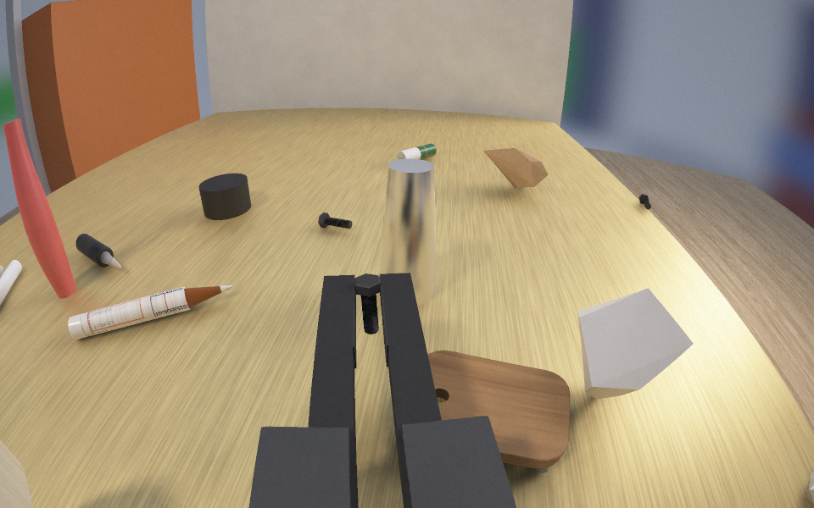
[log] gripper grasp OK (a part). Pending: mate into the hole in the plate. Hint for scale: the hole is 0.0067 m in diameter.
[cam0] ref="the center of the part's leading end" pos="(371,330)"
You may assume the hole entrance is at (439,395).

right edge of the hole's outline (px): (449,395)
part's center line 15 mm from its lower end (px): (368,298)
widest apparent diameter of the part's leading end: 15 px
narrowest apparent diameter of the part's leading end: 9 px
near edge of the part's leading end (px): (370,334)
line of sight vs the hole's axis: 38 degrees
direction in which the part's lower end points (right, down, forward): [0.02, 0.90, 0.43]
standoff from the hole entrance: 6.6 mm
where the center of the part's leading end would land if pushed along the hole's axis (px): (372,342)

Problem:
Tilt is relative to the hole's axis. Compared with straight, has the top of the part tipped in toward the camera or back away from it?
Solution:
It has tipped 5 degrees back away from the camera.

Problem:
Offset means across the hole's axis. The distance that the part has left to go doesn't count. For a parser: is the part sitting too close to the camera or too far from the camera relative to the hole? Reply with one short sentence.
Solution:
It is too far from the camera.

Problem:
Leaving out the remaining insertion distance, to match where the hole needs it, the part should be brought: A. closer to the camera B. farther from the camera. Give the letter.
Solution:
A

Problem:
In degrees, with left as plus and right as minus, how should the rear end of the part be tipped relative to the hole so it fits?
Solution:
-3°
